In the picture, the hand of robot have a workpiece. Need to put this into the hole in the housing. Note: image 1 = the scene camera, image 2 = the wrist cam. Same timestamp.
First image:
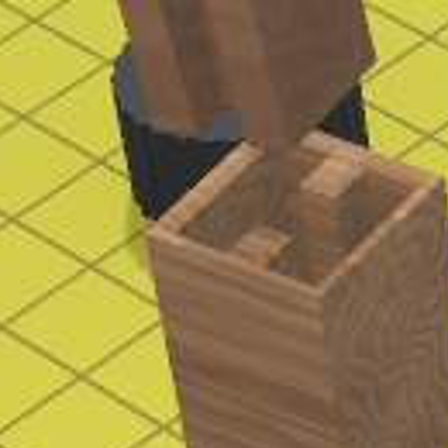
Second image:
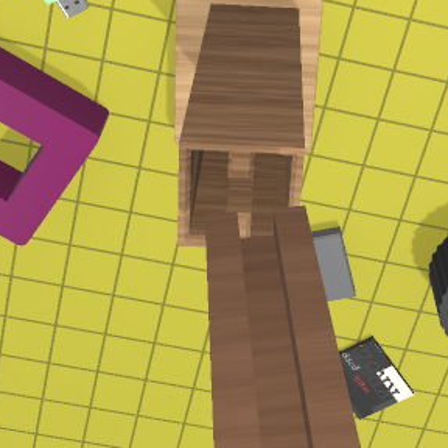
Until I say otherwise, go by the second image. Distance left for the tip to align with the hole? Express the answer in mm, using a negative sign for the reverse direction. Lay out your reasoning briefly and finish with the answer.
Tip at (256, 247), hole at (239, 198)
Gap along the axis ≈ 12.3 mm
Pushed straight in, it lands at (258, 210)
Its miss has a component of 19.6 px right
Scale that way ≈ 4.56 px/mm
Offset = 19.6 / 4.56 = 4.3 mm
Final answer: 4.3
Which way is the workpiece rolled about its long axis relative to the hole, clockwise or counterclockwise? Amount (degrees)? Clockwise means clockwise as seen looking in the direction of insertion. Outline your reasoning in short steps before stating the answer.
Across its tip, its midline runs from (212, 251) to (299, 243)
Matched to the hole, that would run from (212, 249) to (299, 246)
So it's rolled about 5° counterclockwise
Final answer: 5 deg counterclockwise
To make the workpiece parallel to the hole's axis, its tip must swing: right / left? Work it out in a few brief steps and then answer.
Tip at (256, 247)
30 mm back along its center line: (271, 363)
If it were straight, that would be at (250, 363)
The difference has a component of 20.6 px right
At about 5.85 px/mm, that's 20.6 / 5.85 = 3.5 mm
Its rear end leans asin(3.5 / 30) = 7° that way, so its tip points left
Final answer: Right
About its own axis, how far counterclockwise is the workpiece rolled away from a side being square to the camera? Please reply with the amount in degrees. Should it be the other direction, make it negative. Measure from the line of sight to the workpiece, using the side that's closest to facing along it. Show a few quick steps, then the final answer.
Across its tip, its midline runs from (212, 251) to (299, 243)
Square to the camera, that would run from (212, 254) to (299, 240)
So it's rolled about 4° clockwise
Final answer: -4
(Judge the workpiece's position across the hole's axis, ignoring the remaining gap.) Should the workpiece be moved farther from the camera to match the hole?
No
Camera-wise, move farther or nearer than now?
Nearer
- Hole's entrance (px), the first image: (294, 204)
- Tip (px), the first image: (268, 101)
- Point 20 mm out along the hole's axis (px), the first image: (273, 73)
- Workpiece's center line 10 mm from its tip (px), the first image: (249, 32)
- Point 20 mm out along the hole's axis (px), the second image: (234, 260)
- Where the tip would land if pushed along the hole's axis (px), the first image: (281, 181)
